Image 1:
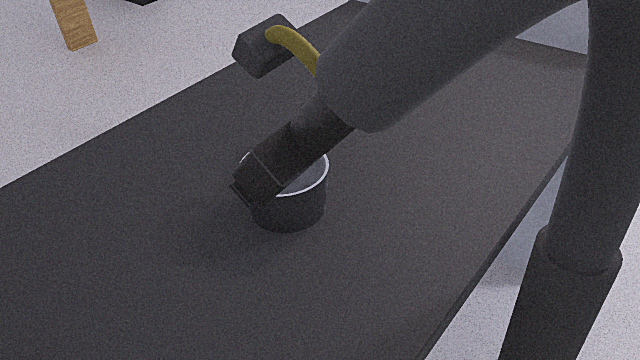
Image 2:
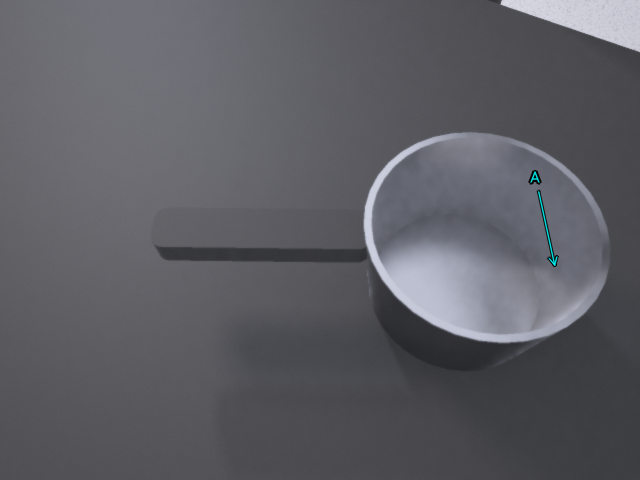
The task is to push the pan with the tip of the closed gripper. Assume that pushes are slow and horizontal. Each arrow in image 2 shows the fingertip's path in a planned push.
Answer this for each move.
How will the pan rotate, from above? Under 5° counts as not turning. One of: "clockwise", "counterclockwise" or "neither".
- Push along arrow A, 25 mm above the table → clockwise
